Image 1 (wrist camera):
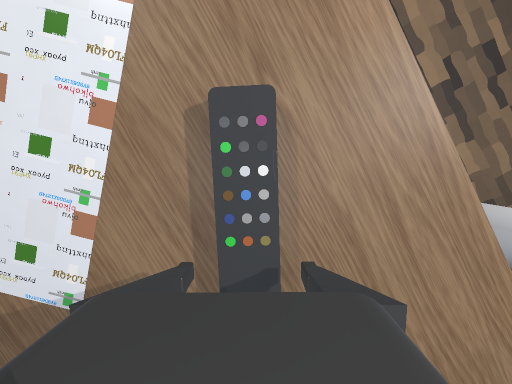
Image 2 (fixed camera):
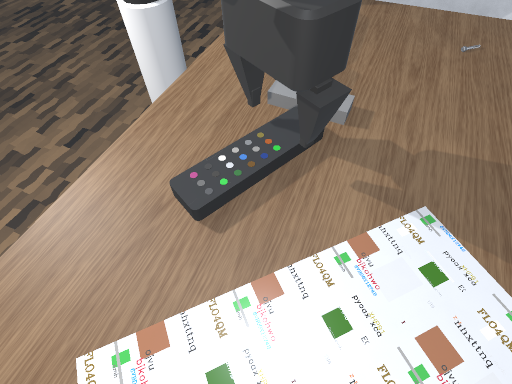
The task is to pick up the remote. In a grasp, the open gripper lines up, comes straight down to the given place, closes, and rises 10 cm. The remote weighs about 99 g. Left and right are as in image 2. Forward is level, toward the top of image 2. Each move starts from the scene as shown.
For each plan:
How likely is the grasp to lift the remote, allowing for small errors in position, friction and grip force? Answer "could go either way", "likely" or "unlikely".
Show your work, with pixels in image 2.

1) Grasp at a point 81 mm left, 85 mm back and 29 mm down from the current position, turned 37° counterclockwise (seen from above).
Open fingertips: (153, 206) and (224, 221)
Their height above the table: 5 mm
Way in: clear.
The fingers overlap it by 12 mm from their tips.
They meet a corner or a slope.
That's too steep for friction to hold.
Answer: unlikely

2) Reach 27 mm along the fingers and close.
Open fingertips: (257, 126) and (299, 161)
Their height above the table: 7 mm
Way in: clear.
The fingers overlap it by 10 mm from their tips.
Width at the pads: 43 mm
Once gripped, the pads press on it head-on.
Weight: about 99 g
Center of mass: (253, 157), 33 mm horizontally from the middle of where it's gripped
The pads can hold that.
Answer: likely

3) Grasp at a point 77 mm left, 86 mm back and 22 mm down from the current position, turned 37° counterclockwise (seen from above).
Open fingertips: (155, 203) and (228, 218)
Their height above the table: 12 mm
Way in: clear.
The fingers overlap it by 5 mm from their tips.
They only catch its edge, so the first finger pushes it aside.
Answer: unlikely
